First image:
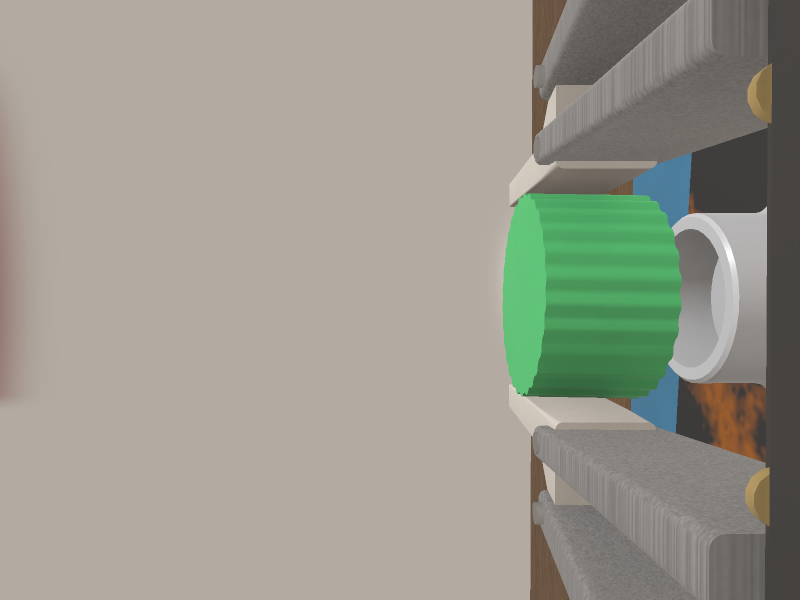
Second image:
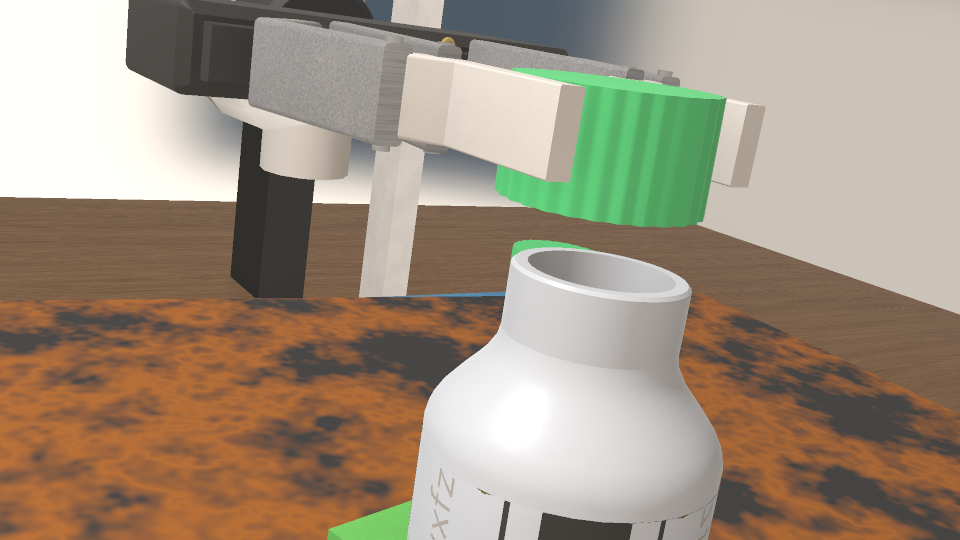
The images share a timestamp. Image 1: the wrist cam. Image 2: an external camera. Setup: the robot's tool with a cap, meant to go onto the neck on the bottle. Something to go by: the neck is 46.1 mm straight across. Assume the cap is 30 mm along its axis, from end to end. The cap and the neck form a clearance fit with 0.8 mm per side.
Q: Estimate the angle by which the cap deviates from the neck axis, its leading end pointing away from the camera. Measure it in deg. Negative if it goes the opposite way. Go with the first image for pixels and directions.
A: 0
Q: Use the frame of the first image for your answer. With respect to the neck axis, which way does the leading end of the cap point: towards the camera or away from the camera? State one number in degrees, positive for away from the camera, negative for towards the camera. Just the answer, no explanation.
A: 0
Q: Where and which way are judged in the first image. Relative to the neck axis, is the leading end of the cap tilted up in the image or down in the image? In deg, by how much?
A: Down, 1 degree
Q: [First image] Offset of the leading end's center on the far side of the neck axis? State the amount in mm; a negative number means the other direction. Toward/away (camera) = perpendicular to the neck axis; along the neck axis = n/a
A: -5.1
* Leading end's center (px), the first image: [633, 296]
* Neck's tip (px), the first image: [686, 298]
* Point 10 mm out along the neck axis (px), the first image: [650, 298]
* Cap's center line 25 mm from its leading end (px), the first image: [538, 295]
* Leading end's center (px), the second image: [598, 201]
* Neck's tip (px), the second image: [601, 270]
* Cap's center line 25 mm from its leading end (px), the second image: [614, 102]
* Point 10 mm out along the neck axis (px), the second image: [608, 232]
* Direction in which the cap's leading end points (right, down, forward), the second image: [-0.13, 0.96, 0.25]
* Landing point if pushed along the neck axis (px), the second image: [587, 264]
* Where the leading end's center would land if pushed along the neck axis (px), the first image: [696, 296]
